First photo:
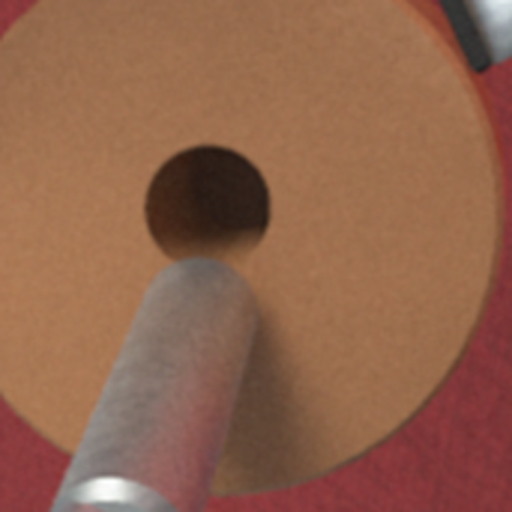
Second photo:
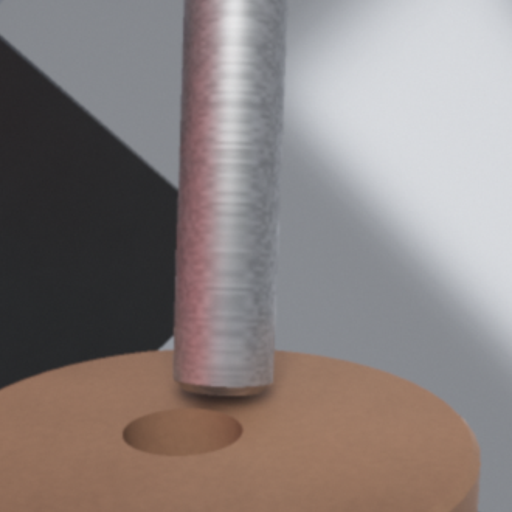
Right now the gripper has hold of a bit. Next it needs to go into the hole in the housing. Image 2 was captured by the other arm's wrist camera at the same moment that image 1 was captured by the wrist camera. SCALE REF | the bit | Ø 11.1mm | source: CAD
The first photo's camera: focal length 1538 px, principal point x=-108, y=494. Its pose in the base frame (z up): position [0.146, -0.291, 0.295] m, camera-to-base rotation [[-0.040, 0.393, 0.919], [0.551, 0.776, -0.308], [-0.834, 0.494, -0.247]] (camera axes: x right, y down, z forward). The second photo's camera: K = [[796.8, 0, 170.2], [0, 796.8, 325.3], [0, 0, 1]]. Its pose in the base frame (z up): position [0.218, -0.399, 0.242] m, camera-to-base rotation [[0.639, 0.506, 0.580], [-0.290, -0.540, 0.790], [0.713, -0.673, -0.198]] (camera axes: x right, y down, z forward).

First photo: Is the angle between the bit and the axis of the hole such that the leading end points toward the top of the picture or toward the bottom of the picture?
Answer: Up
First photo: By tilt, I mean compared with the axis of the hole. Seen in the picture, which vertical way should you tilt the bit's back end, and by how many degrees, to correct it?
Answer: Up, 12°
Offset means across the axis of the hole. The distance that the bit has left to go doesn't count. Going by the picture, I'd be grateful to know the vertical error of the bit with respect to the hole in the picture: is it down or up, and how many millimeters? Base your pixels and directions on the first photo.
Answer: Down, 9.4 mm
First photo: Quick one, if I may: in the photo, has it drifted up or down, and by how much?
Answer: Down, 9.4 mm
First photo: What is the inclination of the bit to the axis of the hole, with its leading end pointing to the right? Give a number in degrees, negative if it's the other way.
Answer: -2
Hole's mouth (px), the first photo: x=206, y=208
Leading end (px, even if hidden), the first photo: x=201, y=306
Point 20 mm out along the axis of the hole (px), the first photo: x=167, y=244
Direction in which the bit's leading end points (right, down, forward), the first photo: [0.31, -0.51, 0.80]
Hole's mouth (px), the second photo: x=182, y=430
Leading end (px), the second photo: x=222, y=389
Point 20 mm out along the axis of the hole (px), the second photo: x=173, y=235
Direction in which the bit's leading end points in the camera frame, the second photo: [-0.03, 1.00, 0.07]
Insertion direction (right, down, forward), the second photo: [0.05, 0.96, 0.26]
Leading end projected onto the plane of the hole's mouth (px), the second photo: x=222, y=400
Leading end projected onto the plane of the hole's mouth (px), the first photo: x=204, y=303
